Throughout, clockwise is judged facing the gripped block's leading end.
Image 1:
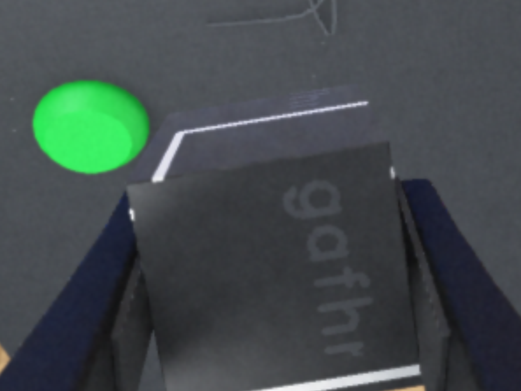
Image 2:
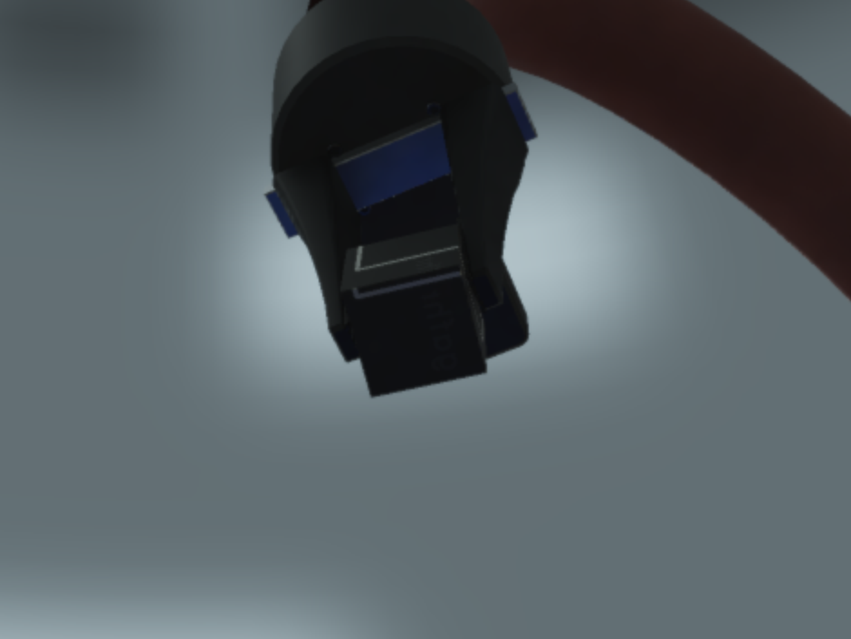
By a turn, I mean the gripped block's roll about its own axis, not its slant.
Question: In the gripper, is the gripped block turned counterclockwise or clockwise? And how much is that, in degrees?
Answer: Clockwise, 9 deg
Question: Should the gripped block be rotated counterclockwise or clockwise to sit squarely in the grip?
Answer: Counterclockwise
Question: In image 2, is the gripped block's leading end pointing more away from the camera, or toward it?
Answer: Toward
